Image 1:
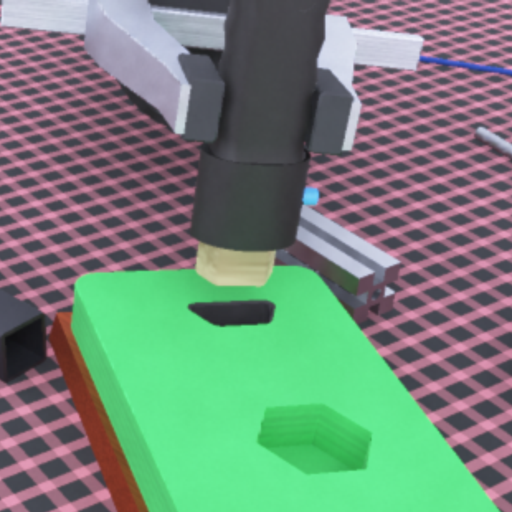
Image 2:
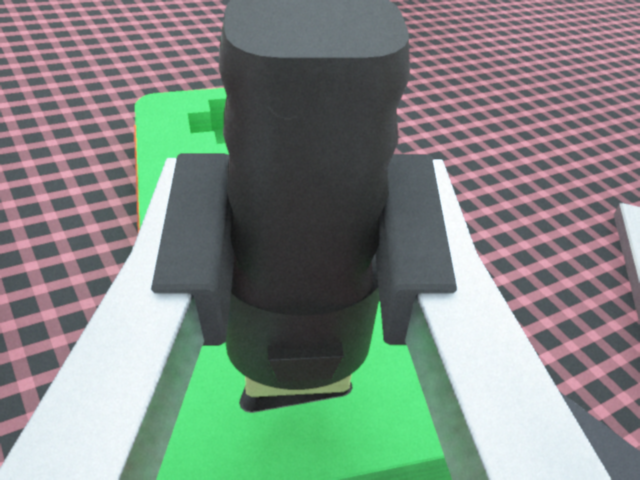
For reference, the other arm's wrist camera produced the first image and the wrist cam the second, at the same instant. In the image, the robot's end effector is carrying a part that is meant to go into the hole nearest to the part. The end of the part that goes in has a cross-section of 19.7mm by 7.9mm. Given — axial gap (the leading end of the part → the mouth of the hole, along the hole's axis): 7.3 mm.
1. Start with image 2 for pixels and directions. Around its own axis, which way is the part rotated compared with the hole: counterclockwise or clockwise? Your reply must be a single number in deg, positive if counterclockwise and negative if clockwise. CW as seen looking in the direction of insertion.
-8
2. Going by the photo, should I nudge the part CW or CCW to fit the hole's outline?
Nudge it 8° CCW.
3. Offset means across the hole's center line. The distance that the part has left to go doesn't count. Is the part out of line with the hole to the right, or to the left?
right
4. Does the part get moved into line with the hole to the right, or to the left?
left
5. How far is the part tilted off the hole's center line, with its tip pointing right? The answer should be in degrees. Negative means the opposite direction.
-1
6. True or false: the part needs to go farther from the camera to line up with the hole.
True
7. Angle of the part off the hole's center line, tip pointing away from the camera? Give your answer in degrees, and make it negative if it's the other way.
+4
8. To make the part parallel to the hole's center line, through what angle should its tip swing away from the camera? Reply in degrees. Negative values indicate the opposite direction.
-4
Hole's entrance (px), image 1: (236, 313)
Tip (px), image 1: (236, 279)
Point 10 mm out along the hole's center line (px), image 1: (243, 278)
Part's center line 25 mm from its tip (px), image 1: (251, 182)
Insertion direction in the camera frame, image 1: [-0.11, 0.79, 0.60]
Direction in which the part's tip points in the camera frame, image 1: [-0.08, 0.83, 0.55]
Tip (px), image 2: (296, 376)
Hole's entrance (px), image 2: (293, 380)
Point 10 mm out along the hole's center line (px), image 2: (293, 351)
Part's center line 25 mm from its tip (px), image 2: (301, 296)
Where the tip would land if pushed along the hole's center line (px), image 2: (296, 398)
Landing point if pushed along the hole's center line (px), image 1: (231, 304)
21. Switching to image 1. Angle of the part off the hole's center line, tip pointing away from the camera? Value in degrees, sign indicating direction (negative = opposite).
-4
